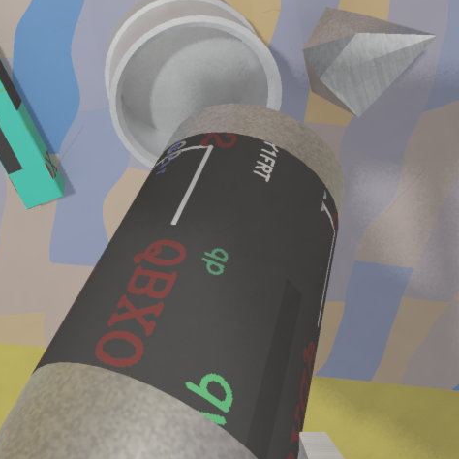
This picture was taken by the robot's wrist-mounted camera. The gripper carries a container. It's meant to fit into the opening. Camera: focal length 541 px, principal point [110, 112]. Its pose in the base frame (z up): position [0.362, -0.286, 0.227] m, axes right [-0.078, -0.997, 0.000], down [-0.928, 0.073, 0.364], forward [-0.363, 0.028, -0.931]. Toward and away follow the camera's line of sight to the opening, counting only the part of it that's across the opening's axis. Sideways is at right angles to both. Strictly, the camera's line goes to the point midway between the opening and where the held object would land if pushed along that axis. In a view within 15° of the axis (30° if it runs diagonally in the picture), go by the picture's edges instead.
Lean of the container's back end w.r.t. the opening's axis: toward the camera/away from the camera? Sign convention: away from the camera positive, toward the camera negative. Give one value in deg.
2
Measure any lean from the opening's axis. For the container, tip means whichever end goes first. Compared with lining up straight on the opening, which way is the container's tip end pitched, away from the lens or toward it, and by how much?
Toward the lens, 2°
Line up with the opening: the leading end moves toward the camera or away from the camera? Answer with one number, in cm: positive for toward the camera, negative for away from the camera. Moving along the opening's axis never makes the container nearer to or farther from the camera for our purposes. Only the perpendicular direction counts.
1.3
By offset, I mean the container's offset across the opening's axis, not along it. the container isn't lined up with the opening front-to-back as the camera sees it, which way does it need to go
forward, toward the camera
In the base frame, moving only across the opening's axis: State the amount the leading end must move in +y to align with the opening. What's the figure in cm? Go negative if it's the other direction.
1.1
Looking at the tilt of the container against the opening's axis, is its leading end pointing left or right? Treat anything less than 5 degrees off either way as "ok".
right
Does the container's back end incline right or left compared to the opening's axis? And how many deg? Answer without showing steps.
left, 30 degrees
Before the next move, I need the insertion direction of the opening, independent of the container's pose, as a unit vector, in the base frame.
[0.00, 0.00, -1.00]
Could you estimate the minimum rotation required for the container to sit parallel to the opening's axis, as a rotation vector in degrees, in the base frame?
[27, 13, 0]
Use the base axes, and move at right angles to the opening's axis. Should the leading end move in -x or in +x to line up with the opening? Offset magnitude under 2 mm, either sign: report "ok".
+x
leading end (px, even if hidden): [251, 172]
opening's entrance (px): [195, 101]
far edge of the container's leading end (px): [280, 230]
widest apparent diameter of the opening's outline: 150 px
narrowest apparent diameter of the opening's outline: 137 px
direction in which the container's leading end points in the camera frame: [0.43, -0.56, 0.71]
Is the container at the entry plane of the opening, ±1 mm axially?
no
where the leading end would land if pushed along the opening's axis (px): [226, 123]
